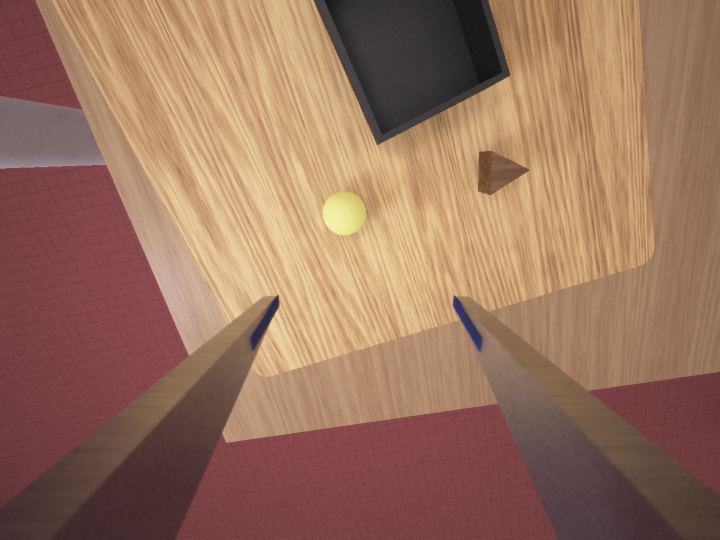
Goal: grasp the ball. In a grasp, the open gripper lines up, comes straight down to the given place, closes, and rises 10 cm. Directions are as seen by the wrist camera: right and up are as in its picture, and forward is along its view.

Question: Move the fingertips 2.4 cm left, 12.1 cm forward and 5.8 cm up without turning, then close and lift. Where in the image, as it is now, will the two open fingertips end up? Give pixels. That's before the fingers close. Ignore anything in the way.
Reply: [286, 218] and [382, 217]

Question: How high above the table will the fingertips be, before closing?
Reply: 1.5 cm

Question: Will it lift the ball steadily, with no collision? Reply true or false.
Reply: true

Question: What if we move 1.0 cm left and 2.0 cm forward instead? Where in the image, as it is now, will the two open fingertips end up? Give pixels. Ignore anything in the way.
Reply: [270, 296] and [423, 297]

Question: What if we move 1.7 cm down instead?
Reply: [279, 338] and [453, 338]
